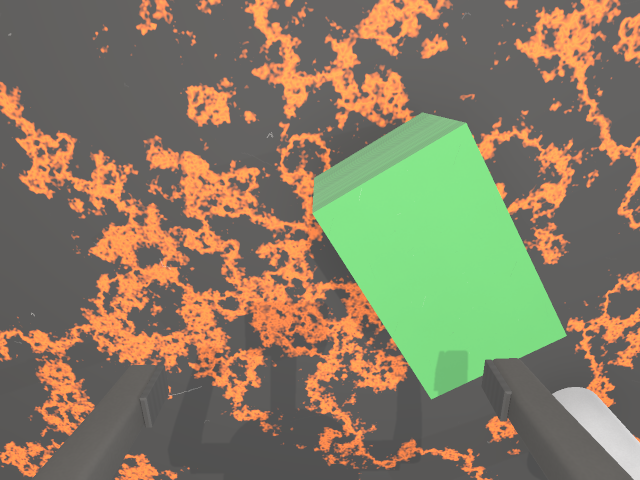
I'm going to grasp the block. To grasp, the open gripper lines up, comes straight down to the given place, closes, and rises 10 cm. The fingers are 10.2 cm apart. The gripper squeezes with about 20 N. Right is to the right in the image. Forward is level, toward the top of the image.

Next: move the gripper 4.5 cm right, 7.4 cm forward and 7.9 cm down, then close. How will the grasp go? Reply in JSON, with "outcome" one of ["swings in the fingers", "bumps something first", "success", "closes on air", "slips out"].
{"outcome": "slips out"}
